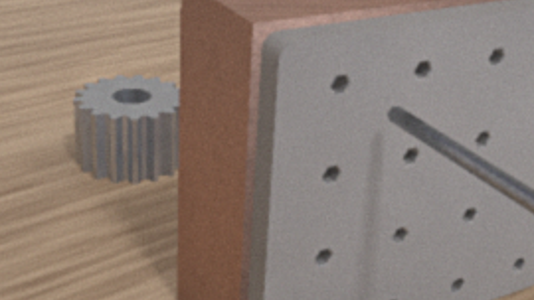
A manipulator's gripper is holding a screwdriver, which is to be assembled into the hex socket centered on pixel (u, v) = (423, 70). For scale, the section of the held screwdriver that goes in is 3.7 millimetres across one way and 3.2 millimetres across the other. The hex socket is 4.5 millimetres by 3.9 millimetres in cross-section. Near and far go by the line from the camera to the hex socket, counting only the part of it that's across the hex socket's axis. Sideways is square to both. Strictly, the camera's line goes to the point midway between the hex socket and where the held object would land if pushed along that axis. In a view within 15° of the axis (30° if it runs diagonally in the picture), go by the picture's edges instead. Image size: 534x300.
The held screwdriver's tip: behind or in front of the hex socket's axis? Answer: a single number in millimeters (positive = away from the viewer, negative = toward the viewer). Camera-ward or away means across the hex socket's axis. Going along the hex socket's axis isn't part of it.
-5.6
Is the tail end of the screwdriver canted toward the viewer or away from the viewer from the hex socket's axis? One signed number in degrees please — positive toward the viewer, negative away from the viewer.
+1
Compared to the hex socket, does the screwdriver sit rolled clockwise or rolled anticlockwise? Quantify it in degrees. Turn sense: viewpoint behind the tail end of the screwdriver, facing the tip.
Unclear from this view: somewhere between 15° clockwise and 23° anticlockwise. I'd look again from closer, or from another side.
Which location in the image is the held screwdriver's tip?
(393, 112)
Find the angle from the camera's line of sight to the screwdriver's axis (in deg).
44
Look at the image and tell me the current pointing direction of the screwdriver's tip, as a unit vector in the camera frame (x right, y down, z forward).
[-0.52, -0.39, 0.76]
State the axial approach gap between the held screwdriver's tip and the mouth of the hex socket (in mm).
4.6
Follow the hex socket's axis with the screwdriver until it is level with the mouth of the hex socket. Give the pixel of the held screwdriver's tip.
(380, 104)
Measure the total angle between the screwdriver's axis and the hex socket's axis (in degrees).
1
